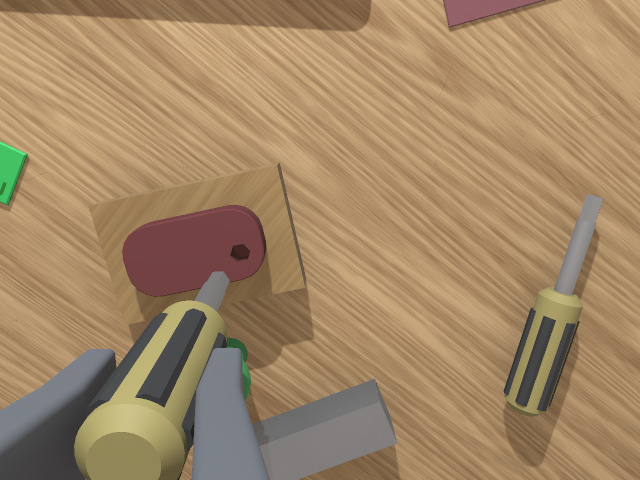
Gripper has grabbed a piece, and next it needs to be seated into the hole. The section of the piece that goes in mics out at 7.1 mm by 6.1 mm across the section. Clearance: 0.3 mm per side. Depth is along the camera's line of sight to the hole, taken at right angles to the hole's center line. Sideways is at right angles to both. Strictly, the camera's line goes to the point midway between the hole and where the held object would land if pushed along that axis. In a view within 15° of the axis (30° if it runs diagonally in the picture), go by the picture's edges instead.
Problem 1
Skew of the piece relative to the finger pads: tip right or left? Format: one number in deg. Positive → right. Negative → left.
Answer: -0.9

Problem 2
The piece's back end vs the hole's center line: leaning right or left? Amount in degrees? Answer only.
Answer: Right, 1.3°

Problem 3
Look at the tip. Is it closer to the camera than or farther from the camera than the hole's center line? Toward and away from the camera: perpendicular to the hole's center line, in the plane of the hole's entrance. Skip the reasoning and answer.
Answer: Farther

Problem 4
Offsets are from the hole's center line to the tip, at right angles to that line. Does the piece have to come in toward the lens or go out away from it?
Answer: in

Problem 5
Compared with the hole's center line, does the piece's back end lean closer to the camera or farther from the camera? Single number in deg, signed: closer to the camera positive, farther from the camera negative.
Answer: -0.5

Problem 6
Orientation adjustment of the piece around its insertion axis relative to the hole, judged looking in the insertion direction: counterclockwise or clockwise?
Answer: counterclockwise

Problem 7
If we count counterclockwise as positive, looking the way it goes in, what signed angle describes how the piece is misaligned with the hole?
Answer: -11.7°
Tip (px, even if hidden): [218, 280]
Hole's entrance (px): [240, 253]
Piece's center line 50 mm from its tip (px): [185, 345]
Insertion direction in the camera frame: [-0.01, -0.21, 0.98]
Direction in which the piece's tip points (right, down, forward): [-0.02, -0.23, 0.97]
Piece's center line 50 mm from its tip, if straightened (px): [181, 342]
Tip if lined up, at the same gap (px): [227, 274]
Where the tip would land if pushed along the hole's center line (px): [232, 258]
